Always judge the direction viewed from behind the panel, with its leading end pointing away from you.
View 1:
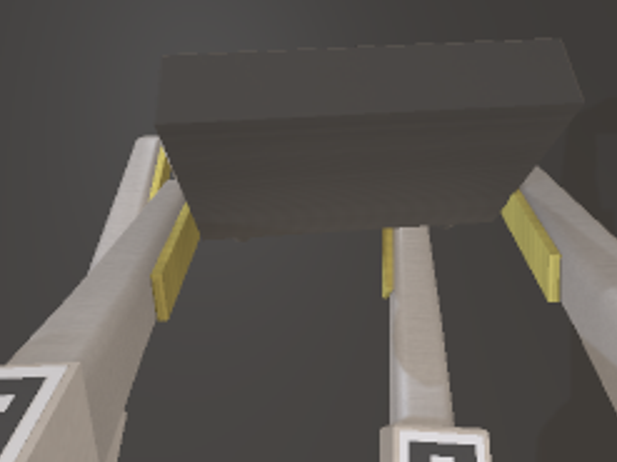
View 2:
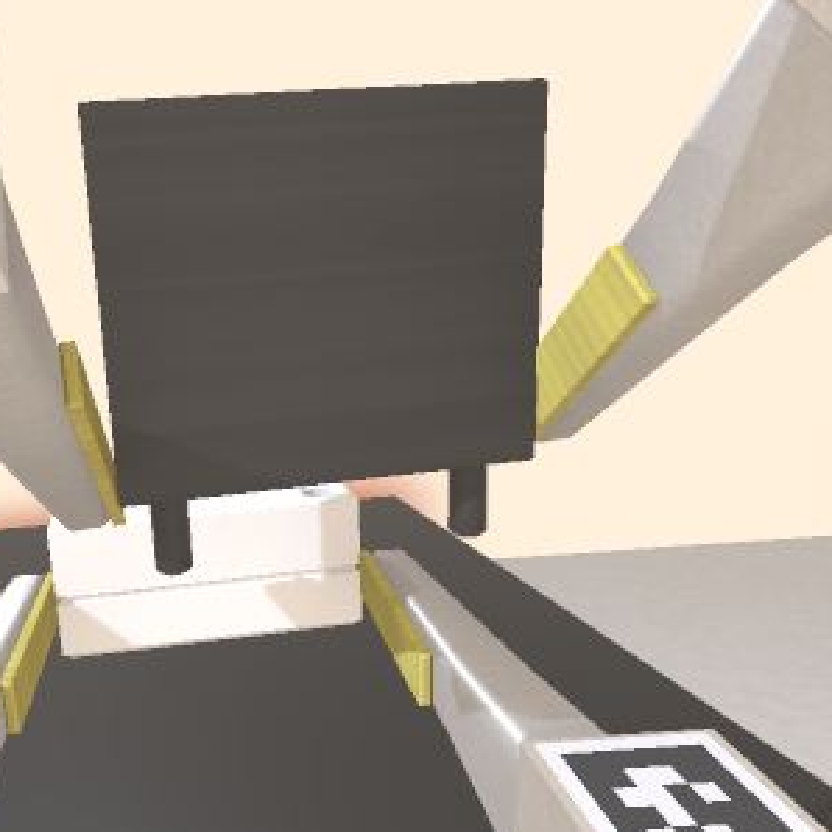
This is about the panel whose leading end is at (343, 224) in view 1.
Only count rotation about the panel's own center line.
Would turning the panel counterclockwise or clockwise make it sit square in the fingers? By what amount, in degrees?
Clockwise, 2°
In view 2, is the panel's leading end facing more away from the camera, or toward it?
Away
